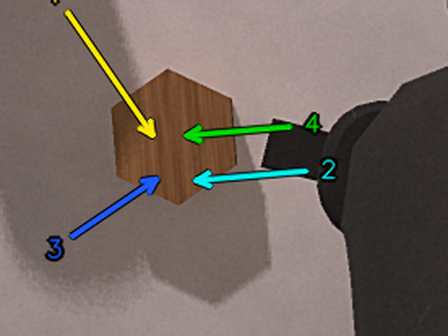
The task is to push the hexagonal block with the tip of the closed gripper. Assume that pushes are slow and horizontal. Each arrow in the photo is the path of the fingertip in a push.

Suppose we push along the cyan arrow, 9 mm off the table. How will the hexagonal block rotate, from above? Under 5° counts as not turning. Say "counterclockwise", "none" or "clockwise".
clockwise
